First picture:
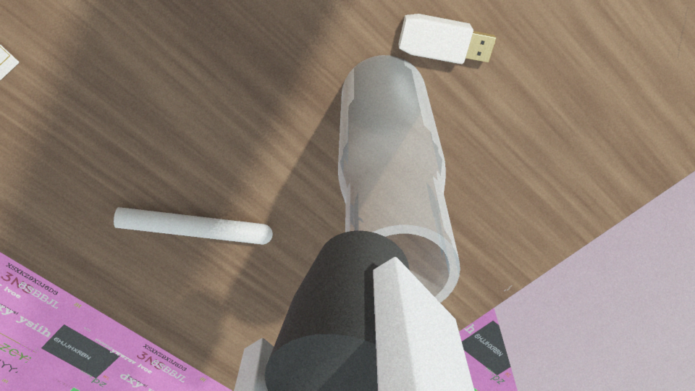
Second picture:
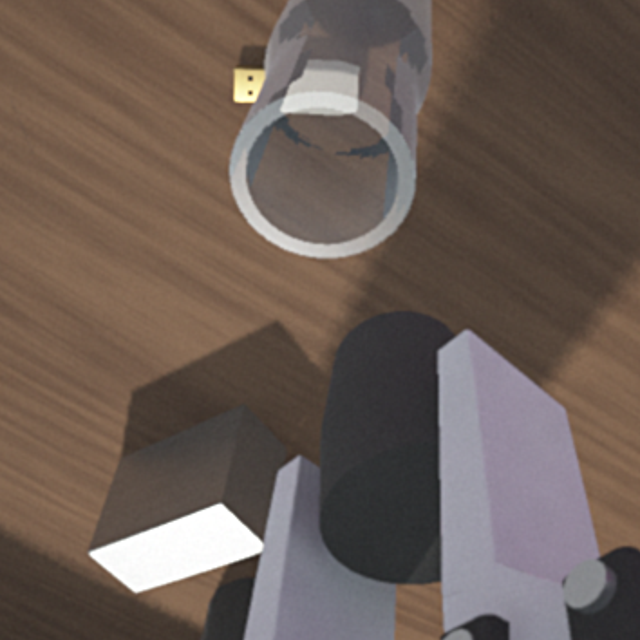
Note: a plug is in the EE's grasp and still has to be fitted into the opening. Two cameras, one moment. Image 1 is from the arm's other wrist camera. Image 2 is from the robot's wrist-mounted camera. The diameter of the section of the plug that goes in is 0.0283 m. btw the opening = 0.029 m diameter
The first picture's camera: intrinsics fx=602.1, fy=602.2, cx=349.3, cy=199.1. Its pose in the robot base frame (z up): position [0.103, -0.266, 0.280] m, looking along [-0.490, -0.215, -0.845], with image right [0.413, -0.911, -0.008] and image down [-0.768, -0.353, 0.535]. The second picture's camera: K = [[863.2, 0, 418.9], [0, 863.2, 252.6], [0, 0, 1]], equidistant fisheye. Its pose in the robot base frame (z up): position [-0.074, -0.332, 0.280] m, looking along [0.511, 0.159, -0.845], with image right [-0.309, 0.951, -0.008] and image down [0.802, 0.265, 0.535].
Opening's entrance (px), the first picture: (401, 272)
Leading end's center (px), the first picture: (363, 267)
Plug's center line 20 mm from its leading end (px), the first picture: (351, 326)
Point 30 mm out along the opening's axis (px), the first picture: (409, 345)
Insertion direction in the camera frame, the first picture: [0.01, -0.53, 0.84]
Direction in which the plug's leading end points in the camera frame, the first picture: [0.14, -0.55, 0.82]
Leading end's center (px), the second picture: (398, 364)
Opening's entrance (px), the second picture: (321, 178)
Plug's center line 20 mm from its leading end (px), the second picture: (411, 441)
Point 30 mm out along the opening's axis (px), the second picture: (301, 266)
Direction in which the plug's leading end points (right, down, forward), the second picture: [-0.12, -0.49, 0.86]
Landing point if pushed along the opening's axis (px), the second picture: (402, 277)
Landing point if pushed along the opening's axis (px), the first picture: (362, 206)
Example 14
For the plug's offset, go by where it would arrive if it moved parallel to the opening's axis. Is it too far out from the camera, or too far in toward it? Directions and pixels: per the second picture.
Too far out from the camera, 19.8 mm.
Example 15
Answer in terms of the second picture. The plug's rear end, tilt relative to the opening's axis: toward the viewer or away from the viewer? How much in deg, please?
3.4 degrees toward
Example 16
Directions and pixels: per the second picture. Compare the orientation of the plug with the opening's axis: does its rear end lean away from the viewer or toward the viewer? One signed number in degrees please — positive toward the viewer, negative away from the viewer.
+3.4
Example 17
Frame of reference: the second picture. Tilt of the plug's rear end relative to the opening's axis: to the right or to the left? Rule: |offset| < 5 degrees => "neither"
Right
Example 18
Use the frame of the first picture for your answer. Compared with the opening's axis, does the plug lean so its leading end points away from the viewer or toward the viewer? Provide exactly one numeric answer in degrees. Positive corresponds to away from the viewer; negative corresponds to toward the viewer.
-0.9
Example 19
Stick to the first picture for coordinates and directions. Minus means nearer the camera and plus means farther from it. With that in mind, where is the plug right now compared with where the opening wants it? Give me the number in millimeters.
-24.5 mm
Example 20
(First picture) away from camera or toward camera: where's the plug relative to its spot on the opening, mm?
toward camera, 24.5 mm
